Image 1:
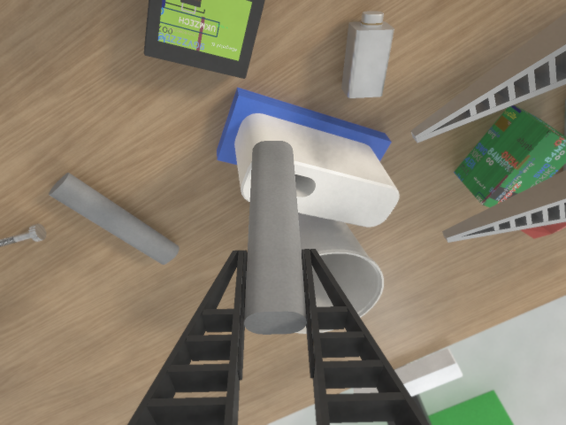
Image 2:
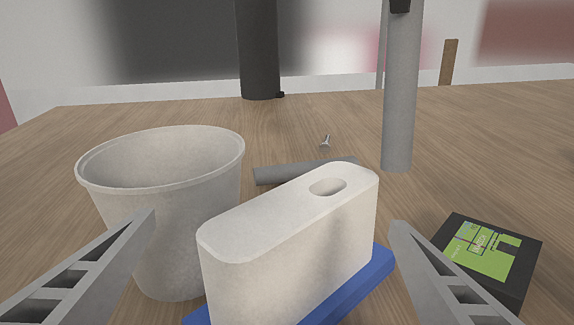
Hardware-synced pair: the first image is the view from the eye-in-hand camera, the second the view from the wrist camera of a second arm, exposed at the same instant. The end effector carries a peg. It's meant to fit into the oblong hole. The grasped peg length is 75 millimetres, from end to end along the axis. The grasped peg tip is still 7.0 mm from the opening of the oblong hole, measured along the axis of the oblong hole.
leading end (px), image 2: (395,166)
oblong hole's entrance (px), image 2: (328,186)
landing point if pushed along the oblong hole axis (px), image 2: (393,182)

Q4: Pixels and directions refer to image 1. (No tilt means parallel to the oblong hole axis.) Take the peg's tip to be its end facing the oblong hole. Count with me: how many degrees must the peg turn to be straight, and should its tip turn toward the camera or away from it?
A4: 2 degrees, away from the camera.

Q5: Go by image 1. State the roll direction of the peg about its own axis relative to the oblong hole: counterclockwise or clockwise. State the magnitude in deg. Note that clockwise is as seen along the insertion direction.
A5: counterclockwise, 22 degrees

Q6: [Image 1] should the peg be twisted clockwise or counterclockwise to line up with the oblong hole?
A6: clockwise
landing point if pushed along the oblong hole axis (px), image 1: (270,143)
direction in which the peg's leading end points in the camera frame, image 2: [0.03, 0.96, 0.28]
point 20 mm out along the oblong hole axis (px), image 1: (307,214)
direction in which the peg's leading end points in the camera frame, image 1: [-0.03, -0.68, 0.73]
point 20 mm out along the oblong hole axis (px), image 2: (329,137)

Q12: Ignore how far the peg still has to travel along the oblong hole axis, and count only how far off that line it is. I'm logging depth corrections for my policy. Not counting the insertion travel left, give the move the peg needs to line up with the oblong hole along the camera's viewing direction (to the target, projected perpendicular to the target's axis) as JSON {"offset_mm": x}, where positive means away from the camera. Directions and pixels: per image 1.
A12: {"offset_mm": 24.7}

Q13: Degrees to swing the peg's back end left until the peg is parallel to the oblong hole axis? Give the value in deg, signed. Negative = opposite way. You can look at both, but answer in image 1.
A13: -8

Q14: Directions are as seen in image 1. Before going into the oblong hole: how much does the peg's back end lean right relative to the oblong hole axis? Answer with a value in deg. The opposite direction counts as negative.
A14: -8
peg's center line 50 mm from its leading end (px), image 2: (405,22)
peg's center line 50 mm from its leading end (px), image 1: (274,248)
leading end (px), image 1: (272,152)
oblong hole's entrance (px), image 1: (298,186)

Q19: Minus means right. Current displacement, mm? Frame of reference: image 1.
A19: 6.0 mm

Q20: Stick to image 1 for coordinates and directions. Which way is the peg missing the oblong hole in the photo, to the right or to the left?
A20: It's missing it to the left.

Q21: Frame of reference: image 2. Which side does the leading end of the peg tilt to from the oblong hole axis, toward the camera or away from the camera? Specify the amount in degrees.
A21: toward, 8 degrees

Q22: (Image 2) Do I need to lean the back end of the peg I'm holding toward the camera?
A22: Yes.
